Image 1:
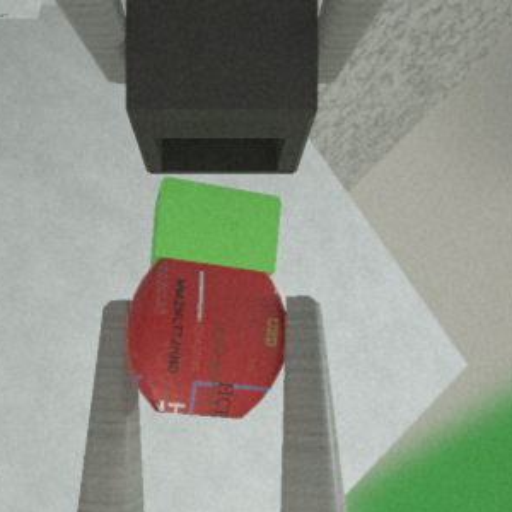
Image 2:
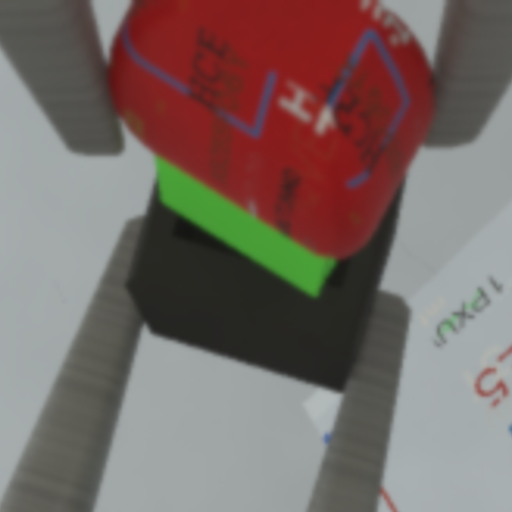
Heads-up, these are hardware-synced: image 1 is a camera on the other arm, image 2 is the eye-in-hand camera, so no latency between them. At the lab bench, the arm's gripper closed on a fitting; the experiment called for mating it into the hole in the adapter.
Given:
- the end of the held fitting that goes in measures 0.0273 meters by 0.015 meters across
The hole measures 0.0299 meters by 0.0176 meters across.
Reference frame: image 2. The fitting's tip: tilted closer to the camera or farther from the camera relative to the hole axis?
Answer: farther
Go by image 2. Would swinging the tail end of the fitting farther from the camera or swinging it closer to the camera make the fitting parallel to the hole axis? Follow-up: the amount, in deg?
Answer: farther, 2.3°
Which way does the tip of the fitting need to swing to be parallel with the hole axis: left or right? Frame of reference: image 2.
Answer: right
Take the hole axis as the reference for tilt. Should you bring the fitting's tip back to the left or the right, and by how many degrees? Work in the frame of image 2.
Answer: The right, 4.6°
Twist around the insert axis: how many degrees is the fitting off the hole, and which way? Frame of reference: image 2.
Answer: 12.3°, clockwise
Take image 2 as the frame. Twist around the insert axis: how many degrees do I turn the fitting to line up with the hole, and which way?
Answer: 12.3°, counterclockwise
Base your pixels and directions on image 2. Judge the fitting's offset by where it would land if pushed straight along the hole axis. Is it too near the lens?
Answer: Yes
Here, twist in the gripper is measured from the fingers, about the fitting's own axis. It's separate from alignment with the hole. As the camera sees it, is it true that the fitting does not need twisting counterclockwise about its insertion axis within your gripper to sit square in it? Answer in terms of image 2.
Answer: No
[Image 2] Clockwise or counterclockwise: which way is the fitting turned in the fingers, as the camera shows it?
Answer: clockwise
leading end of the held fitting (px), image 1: (216, 197)
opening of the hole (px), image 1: (219, 155)
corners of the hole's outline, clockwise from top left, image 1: (153, 138), (285, 138), (277, 170), (162, 170)
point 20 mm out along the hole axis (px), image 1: (219, 238)
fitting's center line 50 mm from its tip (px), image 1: (197, 409)
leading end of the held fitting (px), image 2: (263, 209)
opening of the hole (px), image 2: (272, 209)
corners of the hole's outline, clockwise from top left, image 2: (202, 129), (374, 183), (341, 289), (171, 236)
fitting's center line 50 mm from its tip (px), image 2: (278, 13)
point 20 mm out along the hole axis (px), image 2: (265, 149)
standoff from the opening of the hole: 11.8 mm
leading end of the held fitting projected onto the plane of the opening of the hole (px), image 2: (267, 240)
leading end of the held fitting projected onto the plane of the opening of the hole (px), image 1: (216, 146)
